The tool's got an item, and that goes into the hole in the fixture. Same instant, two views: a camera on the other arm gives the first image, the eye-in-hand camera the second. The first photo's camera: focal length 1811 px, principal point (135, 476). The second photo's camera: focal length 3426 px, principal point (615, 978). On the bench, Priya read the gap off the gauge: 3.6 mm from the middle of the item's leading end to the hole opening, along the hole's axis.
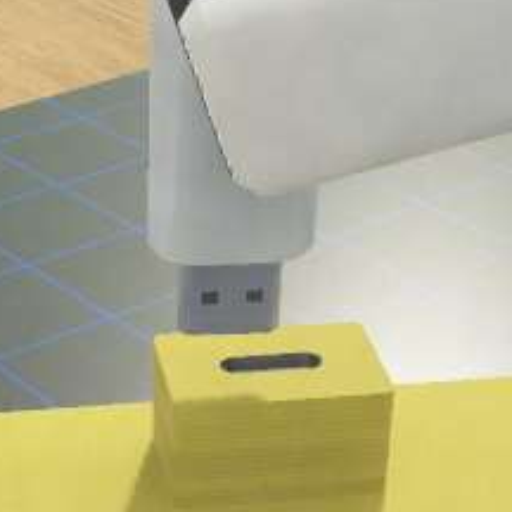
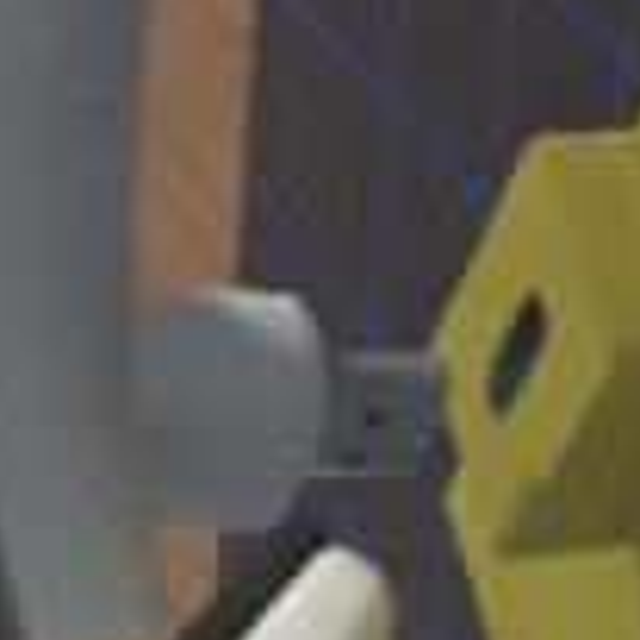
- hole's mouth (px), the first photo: (271, 362)
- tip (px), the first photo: (228, 329)
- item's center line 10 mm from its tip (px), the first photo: (232, 211)
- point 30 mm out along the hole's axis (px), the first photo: (288, 6)
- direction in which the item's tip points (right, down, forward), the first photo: [-0.01, 0.89, 0.45]
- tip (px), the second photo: (426, 416)
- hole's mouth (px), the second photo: (515, 356)
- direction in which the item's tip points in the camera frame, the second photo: [0.92, -0.06, 0.39]
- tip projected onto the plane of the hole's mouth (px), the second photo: (495, 409)
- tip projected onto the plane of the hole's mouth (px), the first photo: (227, 368)

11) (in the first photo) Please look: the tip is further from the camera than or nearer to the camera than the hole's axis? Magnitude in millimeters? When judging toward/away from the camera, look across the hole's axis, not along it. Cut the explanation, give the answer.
nearer, 1.3 mm

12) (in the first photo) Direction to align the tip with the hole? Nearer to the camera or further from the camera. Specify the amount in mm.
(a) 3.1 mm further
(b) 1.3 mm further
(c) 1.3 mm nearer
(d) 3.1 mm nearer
b

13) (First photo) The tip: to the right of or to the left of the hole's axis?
left

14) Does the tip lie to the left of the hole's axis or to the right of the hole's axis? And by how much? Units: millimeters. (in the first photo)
left, 3.6 mm

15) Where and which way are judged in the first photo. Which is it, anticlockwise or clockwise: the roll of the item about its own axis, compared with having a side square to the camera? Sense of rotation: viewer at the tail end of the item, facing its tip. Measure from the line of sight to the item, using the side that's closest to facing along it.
anticlockwise

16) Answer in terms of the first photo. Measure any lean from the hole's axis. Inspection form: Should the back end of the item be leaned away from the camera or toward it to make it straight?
The back end should be leaned 6° toward the camera.

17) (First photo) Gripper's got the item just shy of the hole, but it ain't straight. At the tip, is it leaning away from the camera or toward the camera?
Toward

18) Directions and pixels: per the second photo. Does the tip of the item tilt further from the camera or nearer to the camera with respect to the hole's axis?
nearer

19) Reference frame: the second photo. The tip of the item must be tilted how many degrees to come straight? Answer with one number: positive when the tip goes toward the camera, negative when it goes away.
-2°

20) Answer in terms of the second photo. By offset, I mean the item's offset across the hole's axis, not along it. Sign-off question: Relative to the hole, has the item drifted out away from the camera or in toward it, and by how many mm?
Out away from the camera, 3.0 mm

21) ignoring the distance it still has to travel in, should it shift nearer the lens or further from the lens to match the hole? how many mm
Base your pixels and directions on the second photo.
nearer the lens, 3.0 mm

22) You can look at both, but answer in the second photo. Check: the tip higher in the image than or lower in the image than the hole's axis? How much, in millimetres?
lower, 2.4 mm

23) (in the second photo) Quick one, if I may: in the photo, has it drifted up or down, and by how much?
Down, 2.4 mm
